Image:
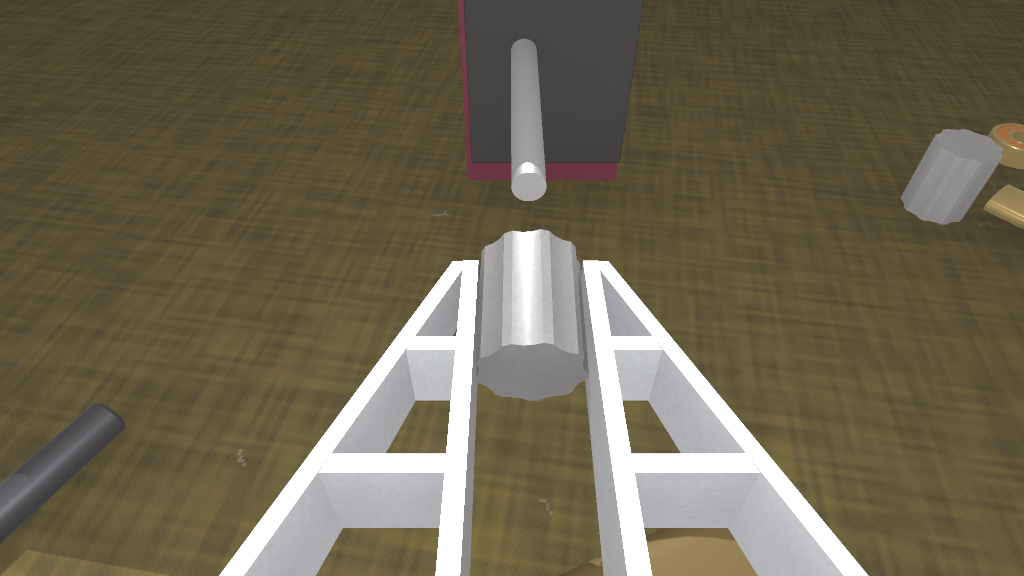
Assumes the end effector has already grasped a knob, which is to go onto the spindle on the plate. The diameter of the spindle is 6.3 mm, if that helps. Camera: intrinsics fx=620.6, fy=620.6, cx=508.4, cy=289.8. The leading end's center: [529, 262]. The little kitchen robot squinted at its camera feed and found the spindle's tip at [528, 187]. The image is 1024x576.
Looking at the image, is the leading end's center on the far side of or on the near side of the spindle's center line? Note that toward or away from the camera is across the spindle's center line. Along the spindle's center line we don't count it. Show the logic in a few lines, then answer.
Leading end at [529, 262], spindle at [528, 187]
Gap along the axis ≈ 15.6 mm
Pushed straight on, it lands at [527, 204]
Its miss has a component of 17.5 px to the far side
Scale that way ≈ 4.46 px/mm
Offset = 17.5 / 4.46 = 3.9 mm
Answer: far side
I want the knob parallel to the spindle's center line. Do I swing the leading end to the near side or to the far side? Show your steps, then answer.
If it were straight, the knob would be seen about 43° from end-on
It's seen about 50° from end-on
Its rear end leans 50 - 43 = 7° to the far side, so its leading end points to the near side
Answer: far side
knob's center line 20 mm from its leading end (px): [531, 366]
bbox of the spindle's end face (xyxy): [511, 172, 546, 201]
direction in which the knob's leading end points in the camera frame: [0.01, -0.79, 0.61]
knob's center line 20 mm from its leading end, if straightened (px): [532, 356]
